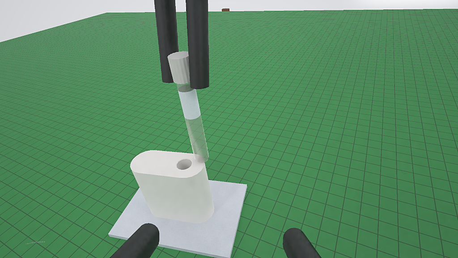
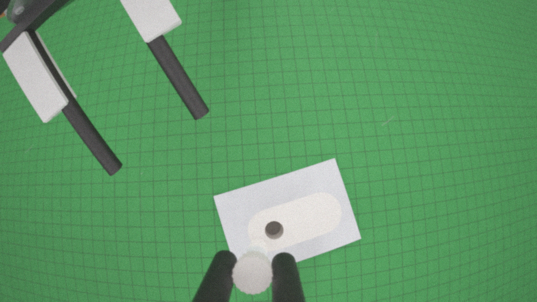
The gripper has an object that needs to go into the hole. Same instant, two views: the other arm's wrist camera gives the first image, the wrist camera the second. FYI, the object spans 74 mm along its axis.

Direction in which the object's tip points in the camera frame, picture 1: [0.10, 0.80, 0.59]
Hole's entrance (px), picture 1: (184, 163)
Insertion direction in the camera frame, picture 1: [0.10, 0.80, 0.59]
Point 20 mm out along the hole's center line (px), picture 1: (177, 141)
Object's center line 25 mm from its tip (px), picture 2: (257, 253)
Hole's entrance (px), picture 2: (274, 230)
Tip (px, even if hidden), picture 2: (258, 246)
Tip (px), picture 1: (202, 158)
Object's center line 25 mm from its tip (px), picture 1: (195, 130)
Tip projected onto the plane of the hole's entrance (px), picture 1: (202, 159)
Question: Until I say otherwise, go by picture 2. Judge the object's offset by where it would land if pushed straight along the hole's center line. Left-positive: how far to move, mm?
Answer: -9.0 mm
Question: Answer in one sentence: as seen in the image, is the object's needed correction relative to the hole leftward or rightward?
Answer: Its needed correction is rightward.
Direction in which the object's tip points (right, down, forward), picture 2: [0.01, 0.21, 0.98]
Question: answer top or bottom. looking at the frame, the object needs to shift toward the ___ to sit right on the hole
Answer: top
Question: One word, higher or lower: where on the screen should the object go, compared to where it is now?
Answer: higher
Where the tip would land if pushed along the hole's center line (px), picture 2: (258, 246)
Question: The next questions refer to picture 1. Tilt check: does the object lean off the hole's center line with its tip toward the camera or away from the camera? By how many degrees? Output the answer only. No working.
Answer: 0°
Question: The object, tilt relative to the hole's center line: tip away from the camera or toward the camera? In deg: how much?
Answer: 0°
